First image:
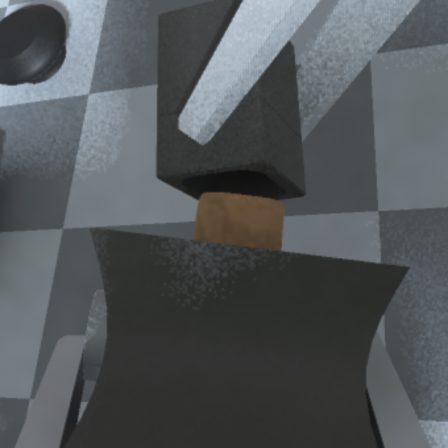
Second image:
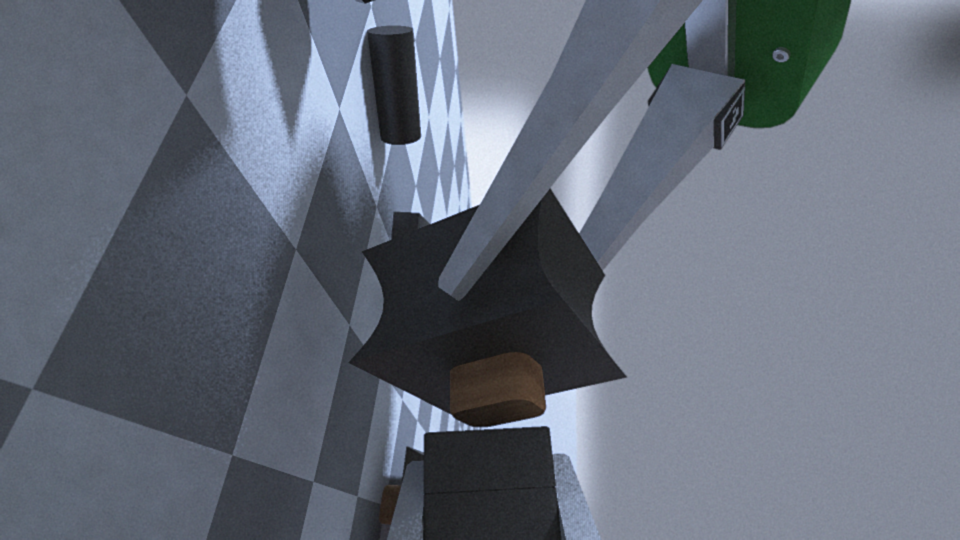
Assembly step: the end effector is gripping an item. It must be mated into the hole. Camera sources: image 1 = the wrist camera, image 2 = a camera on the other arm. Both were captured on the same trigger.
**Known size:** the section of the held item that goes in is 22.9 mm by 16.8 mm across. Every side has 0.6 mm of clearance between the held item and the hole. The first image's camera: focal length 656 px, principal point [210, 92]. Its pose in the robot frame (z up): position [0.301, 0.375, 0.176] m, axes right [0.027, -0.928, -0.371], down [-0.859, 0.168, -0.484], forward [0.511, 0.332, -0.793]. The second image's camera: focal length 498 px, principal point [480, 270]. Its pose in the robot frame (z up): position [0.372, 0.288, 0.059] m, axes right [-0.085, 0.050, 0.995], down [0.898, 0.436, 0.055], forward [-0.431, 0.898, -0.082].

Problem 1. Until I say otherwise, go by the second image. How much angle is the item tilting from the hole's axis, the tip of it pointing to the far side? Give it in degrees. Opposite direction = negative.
-8.3
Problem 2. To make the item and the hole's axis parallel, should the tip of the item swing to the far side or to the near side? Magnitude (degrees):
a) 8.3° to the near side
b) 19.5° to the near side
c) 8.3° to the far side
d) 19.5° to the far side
c
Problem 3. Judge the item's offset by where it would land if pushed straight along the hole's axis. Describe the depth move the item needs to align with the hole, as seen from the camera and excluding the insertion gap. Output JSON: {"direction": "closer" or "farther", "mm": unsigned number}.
{"direction": "farther", "mm": 1.9}
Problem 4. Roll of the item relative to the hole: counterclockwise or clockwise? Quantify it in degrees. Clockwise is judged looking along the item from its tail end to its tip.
27.4° clockwise
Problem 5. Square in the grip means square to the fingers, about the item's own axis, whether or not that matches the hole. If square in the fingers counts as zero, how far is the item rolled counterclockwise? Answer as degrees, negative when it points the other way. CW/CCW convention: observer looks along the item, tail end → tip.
-4.3
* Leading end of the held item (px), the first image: [238, 205]
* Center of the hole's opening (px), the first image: [235, 187]
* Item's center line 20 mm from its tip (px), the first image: [228, 307]
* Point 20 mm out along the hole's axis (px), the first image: [238, 284]
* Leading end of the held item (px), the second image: [498, 414]
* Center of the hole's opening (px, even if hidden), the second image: [486, 435]
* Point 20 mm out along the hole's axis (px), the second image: [482, 359]
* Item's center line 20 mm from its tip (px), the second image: [494, 343]
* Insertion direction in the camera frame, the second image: [0.05, 0.90, -0.44]
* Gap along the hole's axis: 4.8 mm
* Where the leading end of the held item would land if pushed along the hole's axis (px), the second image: [499, 434]
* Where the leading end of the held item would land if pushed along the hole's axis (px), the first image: [237, 182]
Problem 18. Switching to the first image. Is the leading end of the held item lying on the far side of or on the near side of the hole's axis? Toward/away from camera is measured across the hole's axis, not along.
Near side
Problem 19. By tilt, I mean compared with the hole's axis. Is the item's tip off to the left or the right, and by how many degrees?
The right, 7.9°
